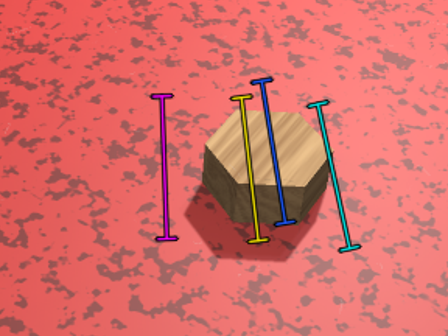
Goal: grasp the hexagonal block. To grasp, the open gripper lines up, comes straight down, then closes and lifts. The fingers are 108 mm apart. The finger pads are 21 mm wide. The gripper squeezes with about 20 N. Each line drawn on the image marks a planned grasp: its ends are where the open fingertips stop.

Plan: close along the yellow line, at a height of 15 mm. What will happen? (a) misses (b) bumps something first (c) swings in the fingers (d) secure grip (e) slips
d
